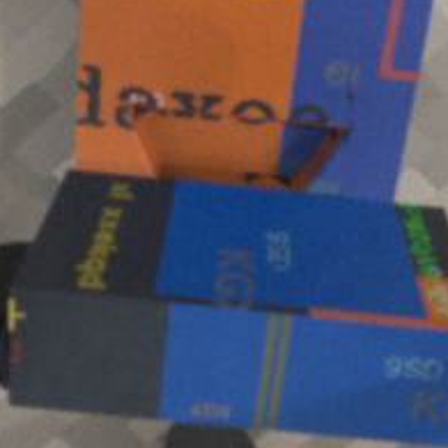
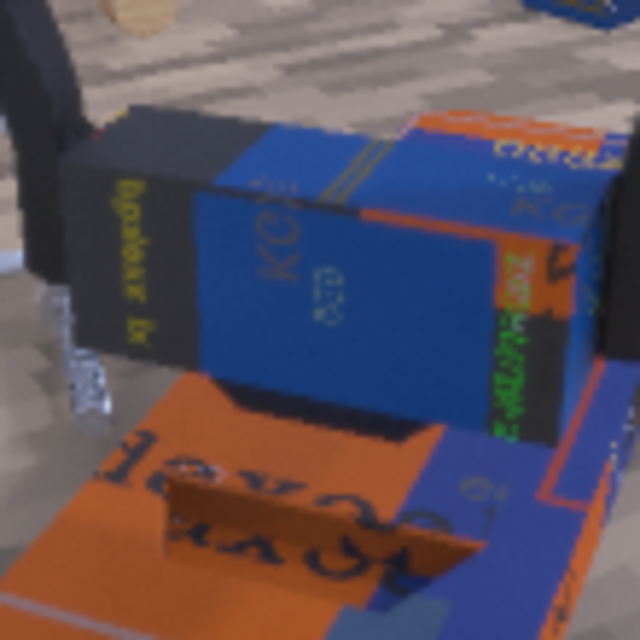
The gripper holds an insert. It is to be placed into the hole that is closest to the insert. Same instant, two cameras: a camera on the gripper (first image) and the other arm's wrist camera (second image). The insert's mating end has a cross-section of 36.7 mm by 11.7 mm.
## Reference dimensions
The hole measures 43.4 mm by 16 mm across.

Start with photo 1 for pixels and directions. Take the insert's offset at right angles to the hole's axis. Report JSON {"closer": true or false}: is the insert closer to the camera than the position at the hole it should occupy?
{"closer": true}
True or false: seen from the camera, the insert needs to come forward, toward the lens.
False
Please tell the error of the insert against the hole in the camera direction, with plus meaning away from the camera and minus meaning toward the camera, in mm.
-2.3 mm
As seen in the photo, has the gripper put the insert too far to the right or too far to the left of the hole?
It has put it too far to the right.
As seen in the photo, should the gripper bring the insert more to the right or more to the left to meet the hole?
It should bring it more to the left.
